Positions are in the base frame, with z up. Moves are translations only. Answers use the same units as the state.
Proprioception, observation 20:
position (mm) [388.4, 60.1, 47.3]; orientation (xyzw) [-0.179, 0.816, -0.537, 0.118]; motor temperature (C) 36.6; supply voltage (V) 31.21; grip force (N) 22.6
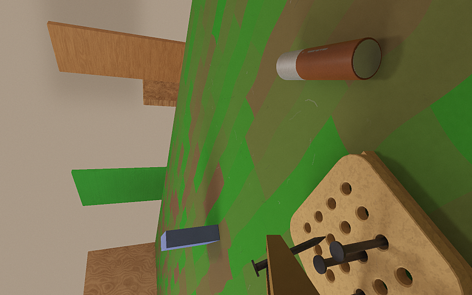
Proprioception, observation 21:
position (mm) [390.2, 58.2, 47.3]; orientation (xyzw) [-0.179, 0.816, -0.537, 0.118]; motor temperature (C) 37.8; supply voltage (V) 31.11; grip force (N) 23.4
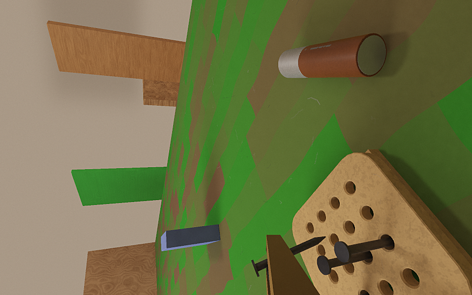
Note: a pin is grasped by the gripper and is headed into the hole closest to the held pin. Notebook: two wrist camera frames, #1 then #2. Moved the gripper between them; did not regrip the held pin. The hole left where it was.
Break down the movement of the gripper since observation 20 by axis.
[1.8, -1.9, 0.0]
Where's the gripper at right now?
[390.2, 58.2, 47.3]
